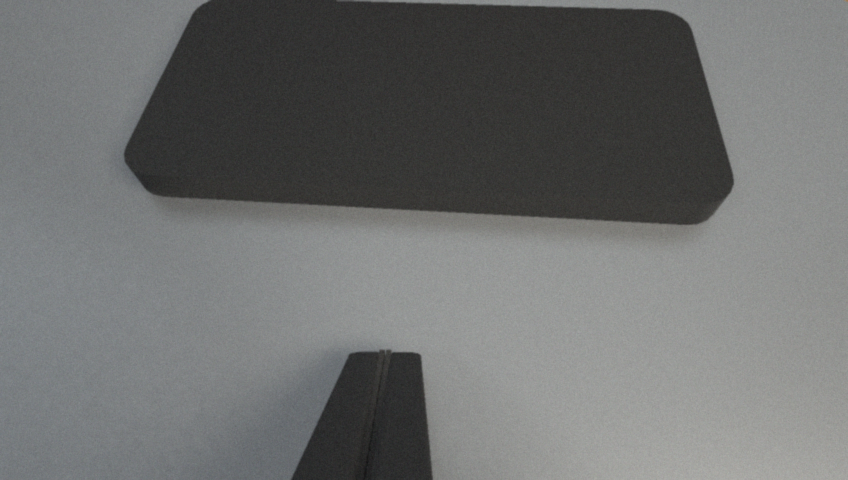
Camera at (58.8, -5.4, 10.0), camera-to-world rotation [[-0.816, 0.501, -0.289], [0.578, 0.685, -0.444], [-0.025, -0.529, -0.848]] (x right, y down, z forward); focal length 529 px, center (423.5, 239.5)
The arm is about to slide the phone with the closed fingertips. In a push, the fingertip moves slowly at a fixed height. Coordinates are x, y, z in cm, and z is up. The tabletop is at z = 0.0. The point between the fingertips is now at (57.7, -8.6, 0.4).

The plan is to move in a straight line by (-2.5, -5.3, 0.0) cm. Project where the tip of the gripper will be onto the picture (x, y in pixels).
(352, 133)

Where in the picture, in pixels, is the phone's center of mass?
(427, 96)

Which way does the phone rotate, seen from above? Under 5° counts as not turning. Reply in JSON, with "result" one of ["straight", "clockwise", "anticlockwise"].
{"result": "clockwise"}
